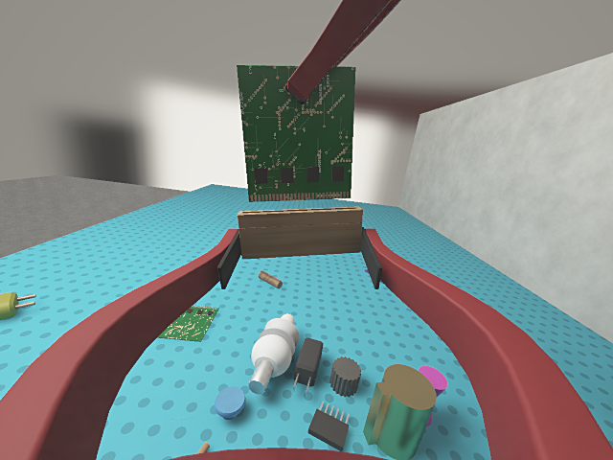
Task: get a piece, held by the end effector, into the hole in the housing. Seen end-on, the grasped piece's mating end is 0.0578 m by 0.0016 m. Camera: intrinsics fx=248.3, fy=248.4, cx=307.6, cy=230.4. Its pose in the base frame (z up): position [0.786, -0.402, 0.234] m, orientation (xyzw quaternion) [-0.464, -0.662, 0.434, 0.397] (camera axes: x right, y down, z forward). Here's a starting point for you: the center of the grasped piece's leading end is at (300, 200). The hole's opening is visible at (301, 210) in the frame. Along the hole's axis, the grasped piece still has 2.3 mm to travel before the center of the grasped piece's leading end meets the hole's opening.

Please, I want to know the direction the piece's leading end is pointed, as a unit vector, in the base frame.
[-0.03, 0.14, -0.99]

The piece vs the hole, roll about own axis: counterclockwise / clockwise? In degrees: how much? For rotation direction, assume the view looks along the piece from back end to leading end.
0.0 degrees

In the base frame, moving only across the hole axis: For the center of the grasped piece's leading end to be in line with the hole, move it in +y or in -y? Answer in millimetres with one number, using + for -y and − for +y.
-4.5

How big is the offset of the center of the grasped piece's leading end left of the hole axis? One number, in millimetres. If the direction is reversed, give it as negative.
0.0

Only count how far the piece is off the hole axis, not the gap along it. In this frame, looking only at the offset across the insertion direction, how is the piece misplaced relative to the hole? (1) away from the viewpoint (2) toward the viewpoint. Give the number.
1

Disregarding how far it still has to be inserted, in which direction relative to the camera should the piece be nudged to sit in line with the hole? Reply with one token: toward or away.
toward

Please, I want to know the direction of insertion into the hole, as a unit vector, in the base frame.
[-0.03, 0.14, -0.99]

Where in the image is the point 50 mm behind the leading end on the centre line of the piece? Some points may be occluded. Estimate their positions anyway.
(298, 102)

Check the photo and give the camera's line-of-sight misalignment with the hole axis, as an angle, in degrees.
77.0 degrees

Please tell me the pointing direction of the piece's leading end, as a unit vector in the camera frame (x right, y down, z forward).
[0.02, 0.95, 0.30]

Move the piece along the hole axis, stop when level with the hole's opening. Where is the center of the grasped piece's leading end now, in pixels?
(300, 204)

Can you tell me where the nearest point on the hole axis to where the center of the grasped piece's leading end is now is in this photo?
(301, 205)
